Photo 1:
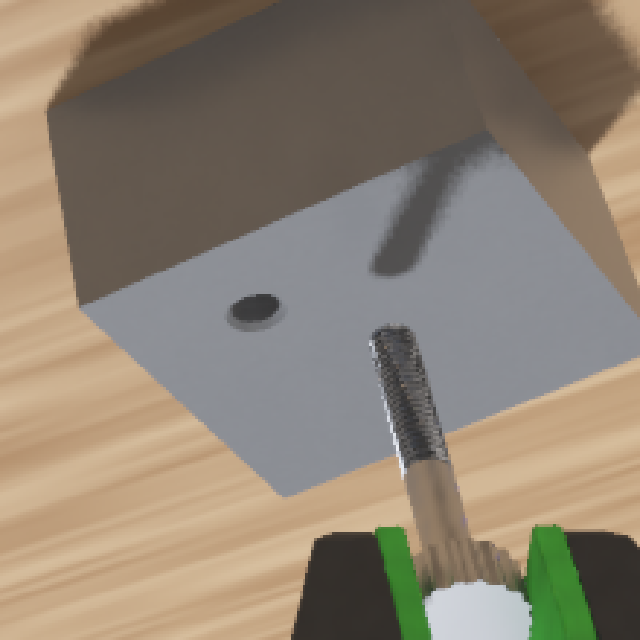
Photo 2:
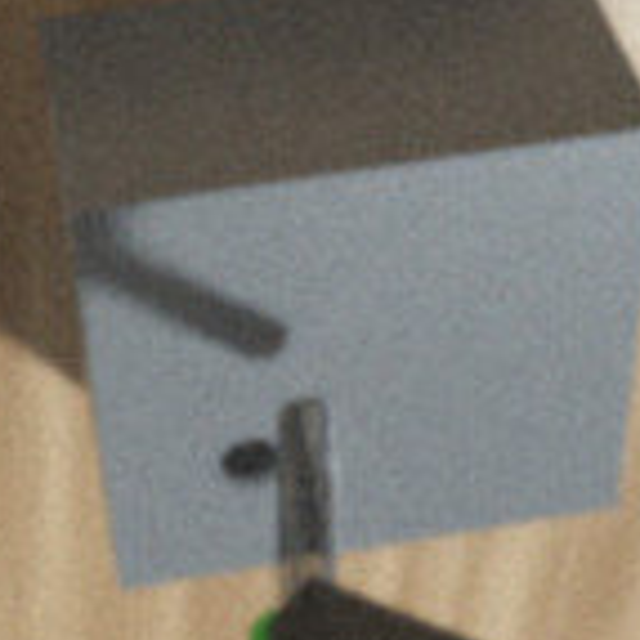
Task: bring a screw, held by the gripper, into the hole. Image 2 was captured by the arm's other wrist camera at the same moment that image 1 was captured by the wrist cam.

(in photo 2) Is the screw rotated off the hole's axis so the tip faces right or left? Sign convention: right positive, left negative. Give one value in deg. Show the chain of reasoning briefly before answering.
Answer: Tip at (306, 415)
10 mm back along its center line: (307, 566)
If it were straight, that would be at (347, 568)
The difference has a component of 38.3 px left
At about 21.31 px/mm, that's 38.3 / 21.31 = 1.8 mm
Its back end leans asin(1.8 / 10) = 10° that way, so its tip points right
=> 10
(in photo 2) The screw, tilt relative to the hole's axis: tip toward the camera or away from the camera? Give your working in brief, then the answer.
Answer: If it were straight, the screw would be seen about 48° from end-on
It's seen about 45° from end-on
Its back end leans 48 - 45 = 3° toward the camera, so its tip points away from the camera
=> away
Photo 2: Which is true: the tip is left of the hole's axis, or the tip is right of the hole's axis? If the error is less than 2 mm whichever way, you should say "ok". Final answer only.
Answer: right
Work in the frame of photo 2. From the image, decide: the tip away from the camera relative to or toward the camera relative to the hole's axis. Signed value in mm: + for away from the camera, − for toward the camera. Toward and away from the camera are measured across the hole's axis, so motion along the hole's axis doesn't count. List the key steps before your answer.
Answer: Photo 2: tip at (306, 415), hole at (251, 465)
Photo 1: tip at (392, 339), hole at (256, 312)
Let g be the gap along the axis, d the offset away from photo 2's camera, and s the offset to the right in photo 2
s ≈ 3.4 mm
In photo 2 it looks -1.8 mm out along the axis: 0.75 g + 0.66 d - 0.01 s = -1.8
In photo 1 it looks 7.9 mm across the axis (right is positive): -0.89 d + 0.46 s = 7.9
Solving: g = 3.9 mm, d = -7.1 mm
=> -7.1
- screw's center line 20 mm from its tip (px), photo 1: (466, 616)
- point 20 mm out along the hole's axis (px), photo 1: (327, 614)
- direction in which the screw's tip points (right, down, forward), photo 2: [0.00, -0.65, 0.76]
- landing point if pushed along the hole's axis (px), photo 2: (292, 361)
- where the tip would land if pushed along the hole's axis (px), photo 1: (377, 286)
